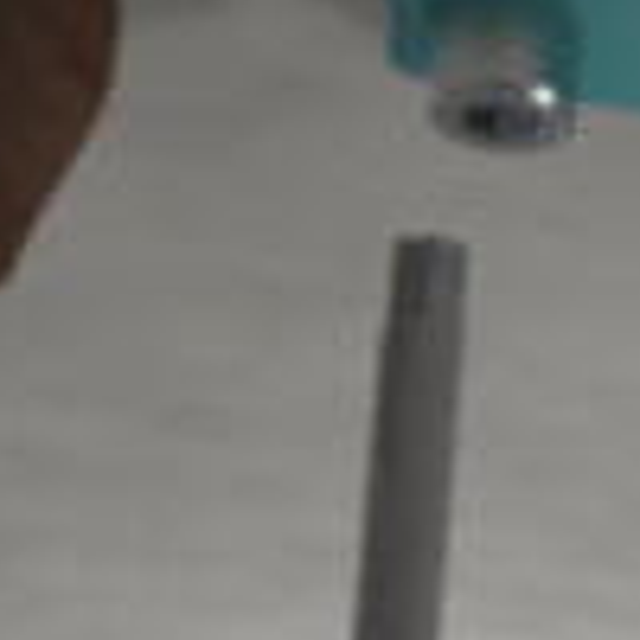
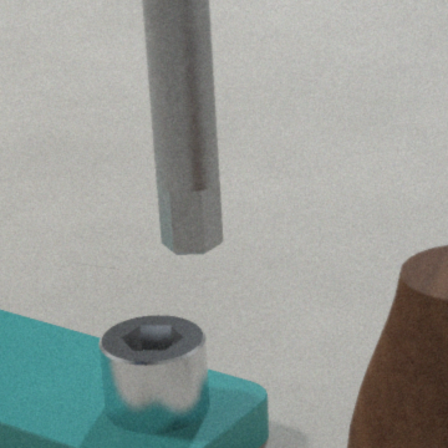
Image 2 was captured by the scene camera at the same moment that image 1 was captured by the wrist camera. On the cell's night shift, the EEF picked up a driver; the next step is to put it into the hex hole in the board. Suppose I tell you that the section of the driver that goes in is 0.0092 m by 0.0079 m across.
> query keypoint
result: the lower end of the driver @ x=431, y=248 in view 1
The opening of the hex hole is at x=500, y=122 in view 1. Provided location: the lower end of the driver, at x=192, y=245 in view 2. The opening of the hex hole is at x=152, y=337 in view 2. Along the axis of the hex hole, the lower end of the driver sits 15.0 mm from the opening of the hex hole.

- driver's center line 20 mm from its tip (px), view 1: x=415, y=419
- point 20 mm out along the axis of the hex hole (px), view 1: x=483, y=283
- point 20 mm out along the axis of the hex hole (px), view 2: x=143, y=215
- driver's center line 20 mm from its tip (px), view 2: x=183, y=114
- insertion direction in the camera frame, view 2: [0.08, 0.88, 0.46]
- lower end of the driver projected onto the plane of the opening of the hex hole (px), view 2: x=197, y=336
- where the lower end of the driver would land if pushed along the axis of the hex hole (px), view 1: x=444, y=130
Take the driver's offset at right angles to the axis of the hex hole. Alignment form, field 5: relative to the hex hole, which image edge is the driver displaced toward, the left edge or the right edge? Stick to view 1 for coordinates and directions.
Left edge
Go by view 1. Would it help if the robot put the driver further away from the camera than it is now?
No
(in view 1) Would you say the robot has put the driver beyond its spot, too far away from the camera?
Yes
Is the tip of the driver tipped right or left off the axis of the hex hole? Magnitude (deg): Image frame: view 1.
left, 1 deg
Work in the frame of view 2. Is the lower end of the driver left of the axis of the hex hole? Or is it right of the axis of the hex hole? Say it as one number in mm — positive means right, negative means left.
6.9
